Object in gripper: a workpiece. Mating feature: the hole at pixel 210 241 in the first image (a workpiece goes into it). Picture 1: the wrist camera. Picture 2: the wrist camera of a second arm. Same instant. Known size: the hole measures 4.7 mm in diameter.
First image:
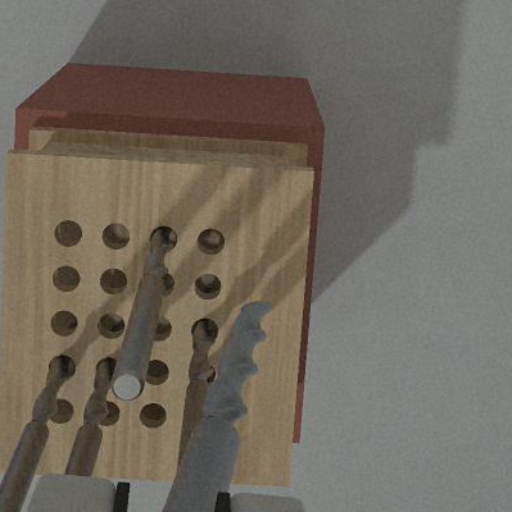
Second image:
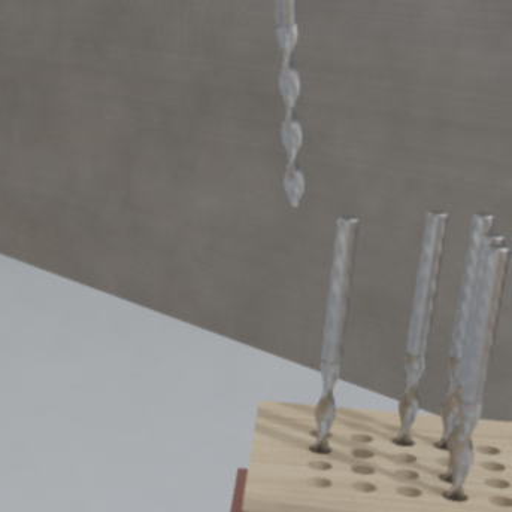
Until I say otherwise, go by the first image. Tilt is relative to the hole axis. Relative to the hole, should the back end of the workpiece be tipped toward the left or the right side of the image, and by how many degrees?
Toward the right side, 6 degrees

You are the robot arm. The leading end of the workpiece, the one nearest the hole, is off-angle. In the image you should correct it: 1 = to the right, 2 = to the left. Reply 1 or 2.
2

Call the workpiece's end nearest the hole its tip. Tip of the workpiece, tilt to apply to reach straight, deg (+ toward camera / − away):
8°

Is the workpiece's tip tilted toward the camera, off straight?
No.

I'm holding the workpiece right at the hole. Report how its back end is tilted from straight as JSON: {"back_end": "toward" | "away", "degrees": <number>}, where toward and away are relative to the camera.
{"back_end": "toward", "degrees": 8}

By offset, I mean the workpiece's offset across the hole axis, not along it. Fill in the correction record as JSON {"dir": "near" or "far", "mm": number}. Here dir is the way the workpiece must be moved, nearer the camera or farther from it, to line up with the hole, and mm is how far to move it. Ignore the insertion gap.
{"dir": "far", "mm": 9.8}

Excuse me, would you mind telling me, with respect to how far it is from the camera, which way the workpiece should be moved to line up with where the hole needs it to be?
Farther from the camera

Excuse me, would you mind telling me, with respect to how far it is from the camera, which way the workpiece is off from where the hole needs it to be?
Too near the camera

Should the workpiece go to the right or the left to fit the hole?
It should go to the left.
